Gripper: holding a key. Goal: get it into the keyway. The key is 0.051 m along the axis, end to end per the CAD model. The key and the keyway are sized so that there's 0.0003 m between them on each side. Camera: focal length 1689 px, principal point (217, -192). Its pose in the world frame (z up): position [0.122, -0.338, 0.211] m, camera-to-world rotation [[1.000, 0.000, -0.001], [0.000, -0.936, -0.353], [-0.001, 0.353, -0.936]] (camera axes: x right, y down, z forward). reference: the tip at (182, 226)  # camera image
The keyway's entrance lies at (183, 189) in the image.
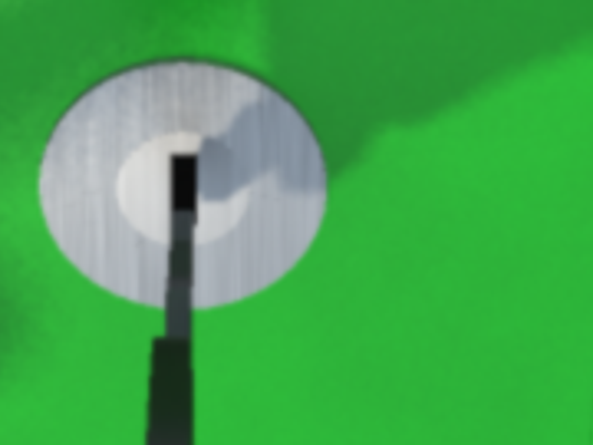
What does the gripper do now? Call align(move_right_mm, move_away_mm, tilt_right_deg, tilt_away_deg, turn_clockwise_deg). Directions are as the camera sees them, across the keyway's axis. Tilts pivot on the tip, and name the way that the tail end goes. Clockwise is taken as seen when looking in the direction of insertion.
align(-0.1, 0.1, 0, 0, 0)
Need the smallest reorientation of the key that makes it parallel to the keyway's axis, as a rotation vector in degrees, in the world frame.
[0, 0, 0]
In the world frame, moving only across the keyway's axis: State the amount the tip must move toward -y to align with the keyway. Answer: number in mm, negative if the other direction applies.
0.1
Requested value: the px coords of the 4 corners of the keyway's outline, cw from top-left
(168, 153), (196, 153), (197, 225), (169, 225)
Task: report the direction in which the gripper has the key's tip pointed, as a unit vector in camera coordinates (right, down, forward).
[0.01, -0.35, 0.94]
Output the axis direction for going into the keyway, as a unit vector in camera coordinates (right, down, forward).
[0.00, -0.35, 0.94]
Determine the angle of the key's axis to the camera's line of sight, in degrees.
35
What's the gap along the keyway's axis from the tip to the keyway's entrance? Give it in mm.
7.0 mm
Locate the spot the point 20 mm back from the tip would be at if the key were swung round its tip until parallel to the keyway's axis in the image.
(178, 349)
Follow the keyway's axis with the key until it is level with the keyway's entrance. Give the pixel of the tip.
(184, 188)
